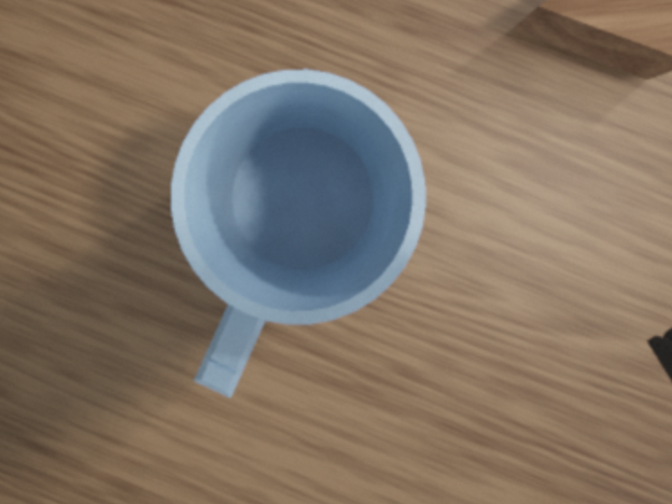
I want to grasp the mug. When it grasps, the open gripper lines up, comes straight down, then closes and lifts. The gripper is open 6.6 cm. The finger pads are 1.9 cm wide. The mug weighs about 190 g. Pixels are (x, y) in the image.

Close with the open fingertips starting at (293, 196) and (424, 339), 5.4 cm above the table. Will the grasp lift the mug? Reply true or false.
true
